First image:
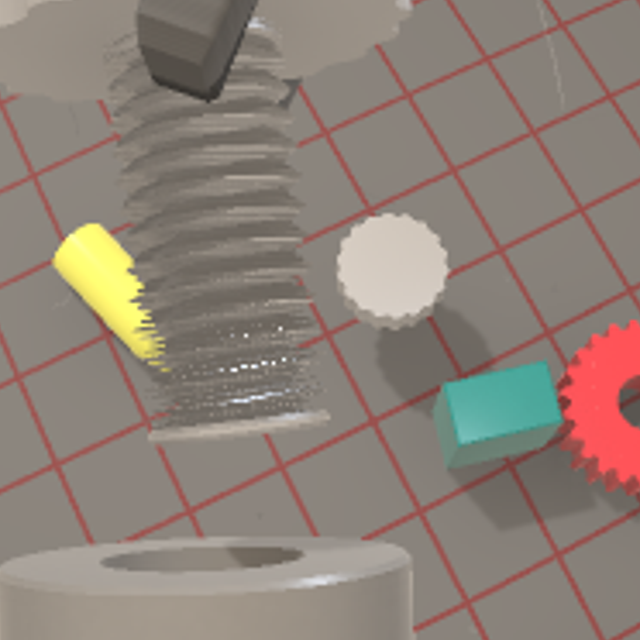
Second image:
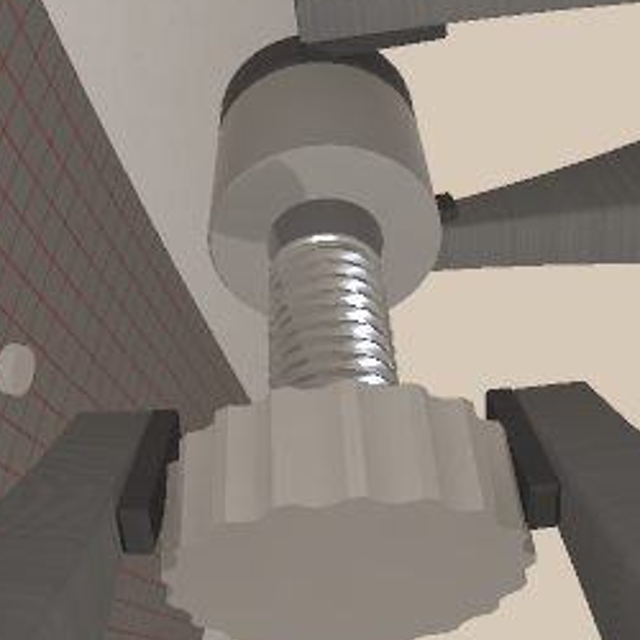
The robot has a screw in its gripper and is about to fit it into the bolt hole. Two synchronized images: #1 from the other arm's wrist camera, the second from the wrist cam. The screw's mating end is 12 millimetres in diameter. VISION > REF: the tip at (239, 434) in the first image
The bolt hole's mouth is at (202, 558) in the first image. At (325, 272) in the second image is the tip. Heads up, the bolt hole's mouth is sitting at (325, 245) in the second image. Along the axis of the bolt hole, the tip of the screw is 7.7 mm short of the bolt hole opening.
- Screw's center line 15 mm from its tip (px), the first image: (211, 199)
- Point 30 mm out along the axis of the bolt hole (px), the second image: (340, 459)
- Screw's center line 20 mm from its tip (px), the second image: (337, 431)
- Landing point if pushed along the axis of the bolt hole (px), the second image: (322, 226)
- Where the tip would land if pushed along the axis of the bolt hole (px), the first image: (244, 556)
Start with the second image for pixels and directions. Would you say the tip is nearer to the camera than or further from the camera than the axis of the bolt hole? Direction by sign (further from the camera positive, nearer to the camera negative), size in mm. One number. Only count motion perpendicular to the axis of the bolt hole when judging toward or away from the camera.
-3
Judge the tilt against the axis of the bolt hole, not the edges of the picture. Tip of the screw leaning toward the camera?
Yes
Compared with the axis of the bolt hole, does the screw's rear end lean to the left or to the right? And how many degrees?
0.4 degrees right
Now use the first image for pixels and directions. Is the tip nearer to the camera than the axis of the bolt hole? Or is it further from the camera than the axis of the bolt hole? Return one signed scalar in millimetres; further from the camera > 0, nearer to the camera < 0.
0
